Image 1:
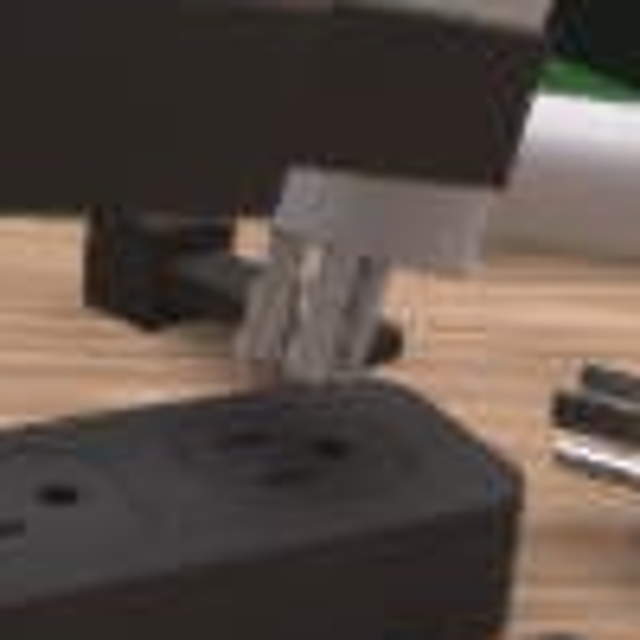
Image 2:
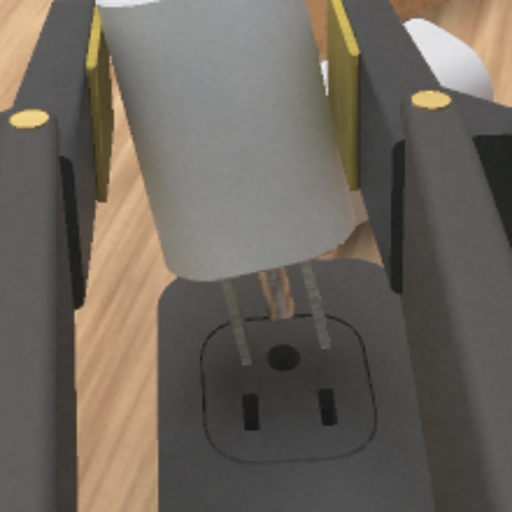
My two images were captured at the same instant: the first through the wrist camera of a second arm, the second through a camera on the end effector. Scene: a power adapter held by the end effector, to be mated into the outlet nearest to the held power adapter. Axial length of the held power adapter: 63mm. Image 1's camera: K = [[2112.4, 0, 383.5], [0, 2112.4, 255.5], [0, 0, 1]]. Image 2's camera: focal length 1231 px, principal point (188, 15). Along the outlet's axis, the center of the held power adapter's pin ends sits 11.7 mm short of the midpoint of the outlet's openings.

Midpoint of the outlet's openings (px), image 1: (294, 454)
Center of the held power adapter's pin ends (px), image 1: (306, 377)
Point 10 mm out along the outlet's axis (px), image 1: (300, 389)
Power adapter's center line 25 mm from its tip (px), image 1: (357, 206)
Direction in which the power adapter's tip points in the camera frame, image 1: [-0.28, 0.96, 0.02]
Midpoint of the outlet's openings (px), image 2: (286, 384)
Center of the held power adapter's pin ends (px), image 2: (284, 333)
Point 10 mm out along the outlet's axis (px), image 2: (285, 344)
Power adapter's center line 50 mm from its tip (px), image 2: (214, 48)
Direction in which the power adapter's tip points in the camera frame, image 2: [0.23, 0.94, 0.23]
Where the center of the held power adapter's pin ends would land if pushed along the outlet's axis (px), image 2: (285, 380)
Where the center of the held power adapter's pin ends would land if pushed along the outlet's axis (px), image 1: (299, 453)
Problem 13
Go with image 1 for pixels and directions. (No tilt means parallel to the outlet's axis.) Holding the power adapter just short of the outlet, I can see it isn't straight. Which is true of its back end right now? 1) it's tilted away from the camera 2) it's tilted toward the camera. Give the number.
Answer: 1
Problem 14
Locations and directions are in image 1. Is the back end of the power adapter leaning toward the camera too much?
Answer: No
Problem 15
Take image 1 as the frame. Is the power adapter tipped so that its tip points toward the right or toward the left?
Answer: Its tip points toward the left.
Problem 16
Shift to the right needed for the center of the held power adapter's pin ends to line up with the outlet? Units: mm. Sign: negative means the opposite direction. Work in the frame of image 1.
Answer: -0.7
